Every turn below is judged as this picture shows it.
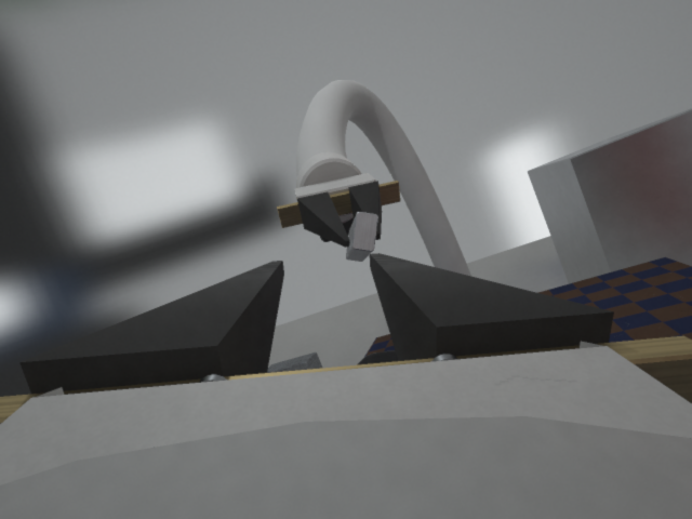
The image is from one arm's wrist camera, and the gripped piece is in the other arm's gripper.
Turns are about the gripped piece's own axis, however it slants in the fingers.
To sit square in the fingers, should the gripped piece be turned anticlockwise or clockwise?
anticlockwise
